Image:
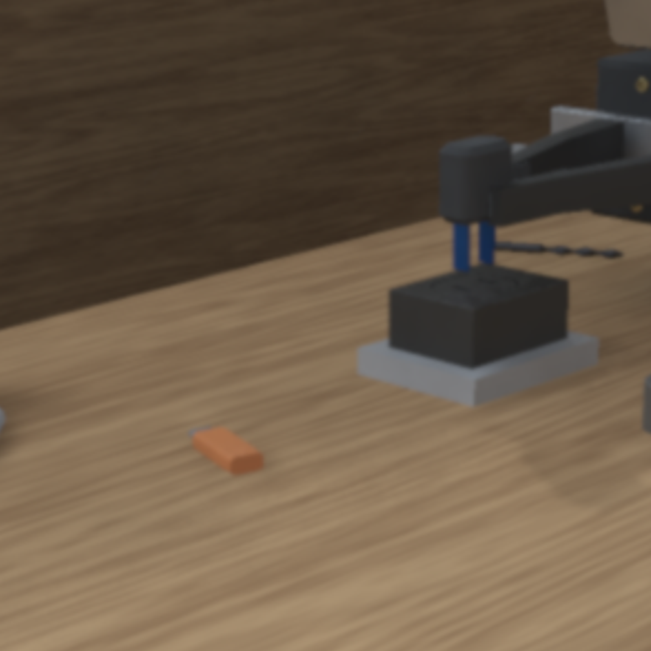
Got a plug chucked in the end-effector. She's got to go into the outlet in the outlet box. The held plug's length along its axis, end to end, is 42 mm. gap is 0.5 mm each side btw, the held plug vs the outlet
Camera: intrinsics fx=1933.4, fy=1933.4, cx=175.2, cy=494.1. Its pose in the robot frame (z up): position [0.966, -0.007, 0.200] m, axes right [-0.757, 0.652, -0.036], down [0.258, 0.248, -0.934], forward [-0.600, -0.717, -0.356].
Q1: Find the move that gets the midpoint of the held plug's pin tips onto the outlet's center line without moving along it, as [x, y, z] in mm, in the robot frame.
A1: [0.0, 0.4, 0.0]
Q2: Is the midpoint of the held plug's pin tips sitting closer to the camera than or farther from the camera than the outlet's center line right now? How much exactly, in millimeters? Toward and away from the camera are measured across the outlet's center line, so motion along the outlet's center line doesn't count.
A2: Unclear from this view: somewhere between 6.0 mm closer and 6.0 mm farther. I'd look again from closer, or from another side.
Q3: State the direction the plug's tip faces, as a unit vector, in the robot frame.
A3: [0.00, 0.00, -1.00]
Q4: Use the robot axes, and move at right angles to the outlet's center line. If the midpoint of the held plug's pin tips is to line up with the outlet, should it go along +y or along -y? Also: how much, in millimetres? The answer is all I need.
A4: 0.4 mm +y
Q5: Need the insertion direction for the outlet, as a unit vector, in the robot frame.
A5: [0.00, 0.00, -1.00]
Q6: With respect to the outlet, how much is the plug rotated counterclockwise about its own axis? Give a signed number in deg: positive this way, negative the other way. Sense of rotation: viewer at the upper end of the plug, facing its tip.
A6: 0
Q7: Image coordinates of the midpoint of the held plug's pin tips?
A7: (473, 266)
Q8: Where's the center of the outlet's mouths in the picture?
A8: (474, 285)
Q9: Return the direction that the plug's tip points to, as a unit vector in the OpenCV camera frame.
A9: [0.04, 0.93, 0.35]
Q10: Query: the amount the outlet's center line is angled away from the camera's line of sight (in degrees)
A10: 75
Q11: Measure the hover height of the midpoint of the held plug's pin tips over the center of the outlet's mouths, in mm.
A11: 6.2
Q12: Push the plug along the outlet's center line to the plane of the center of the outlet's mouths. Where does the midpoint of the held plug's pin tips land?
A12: (473, 284)
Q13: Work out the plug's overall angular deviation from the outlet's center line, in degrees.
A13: 0
